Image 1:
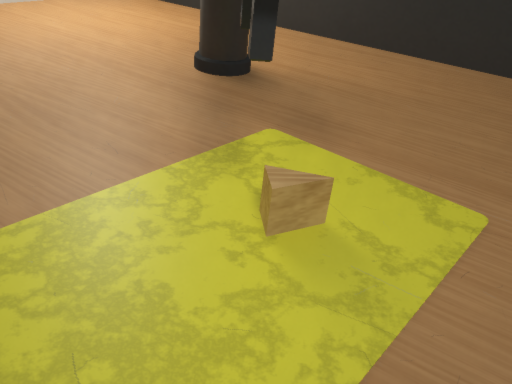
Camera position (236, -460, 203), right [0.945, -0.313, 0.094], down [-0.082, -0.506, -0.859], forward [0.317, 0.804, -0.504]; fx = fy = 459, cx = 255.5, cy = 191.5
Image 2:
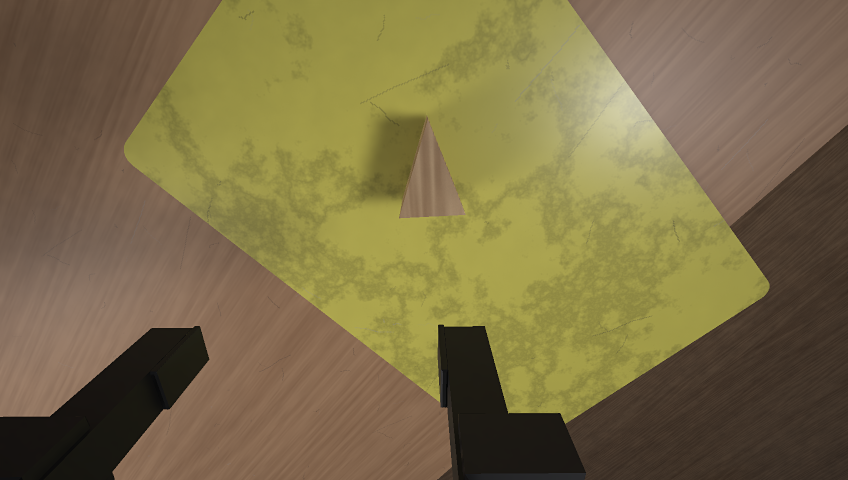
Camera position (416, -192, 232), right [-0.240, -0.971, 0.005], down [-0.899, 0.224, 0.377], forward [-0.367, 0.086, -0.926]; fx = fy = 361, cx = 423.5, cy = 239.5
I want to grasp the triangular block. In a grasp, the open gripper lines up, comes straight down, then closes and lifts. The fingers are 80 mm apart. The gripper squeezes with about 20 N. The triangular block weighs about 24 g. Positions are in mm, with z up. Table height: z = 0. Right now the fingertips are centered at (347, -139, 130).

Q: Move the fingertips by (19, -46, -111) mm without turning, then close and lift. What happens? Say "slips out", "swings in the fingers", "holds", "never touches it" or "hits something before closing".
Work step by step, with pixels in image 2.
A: Open fingertips: (364, 183) and (497, 182)
Their height above the table: 19 mm
Way in: clear.
The fingers overlap it by 23 mm from their tips.
Width at the pads: 31 mm
Once gripped, the pads press on it about 20° from head-on.
Weight: about 24 g
Center of mass: (430, 177), 4 mm horizontally from the middle of where it's gripped
The pads can hold that.
Answer: holds

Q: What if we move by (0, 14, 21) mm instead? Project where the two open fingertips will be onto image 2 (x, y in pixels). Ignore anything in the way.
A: (122, 397) and (393, 395)

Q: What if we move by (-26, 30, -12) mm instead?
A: (184, 390) and (380, 388)

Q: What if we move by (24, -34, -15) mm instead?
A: (286, 242) and (514, 241)

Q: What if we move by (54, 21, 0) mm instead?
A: (55, 211) and (327, 209)
